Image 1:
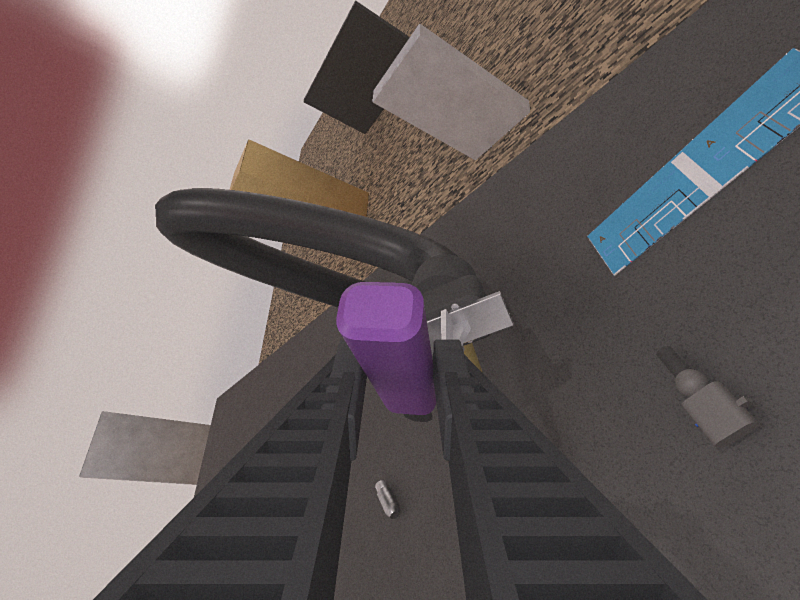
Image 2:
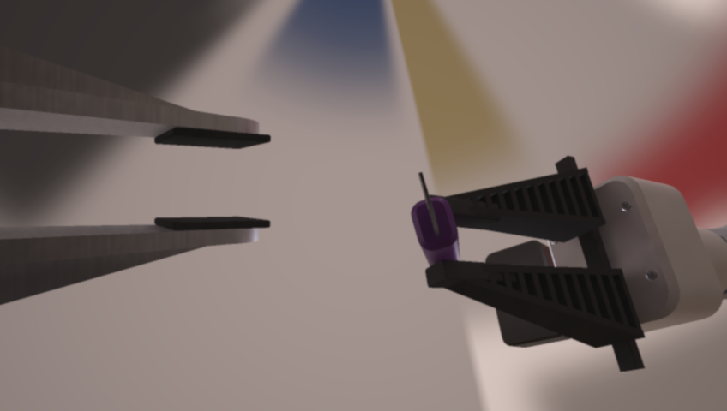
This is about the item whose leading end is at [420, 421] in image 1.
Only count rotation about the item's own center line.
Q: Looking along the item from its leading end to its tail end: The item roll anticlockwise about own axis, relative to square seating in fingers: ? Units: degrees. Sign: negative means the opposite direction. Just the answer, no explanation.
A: 6
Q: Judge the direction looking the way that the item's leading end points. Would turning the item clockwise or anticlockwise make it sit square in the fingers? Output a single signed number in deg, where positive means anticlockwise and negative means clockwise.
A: 6
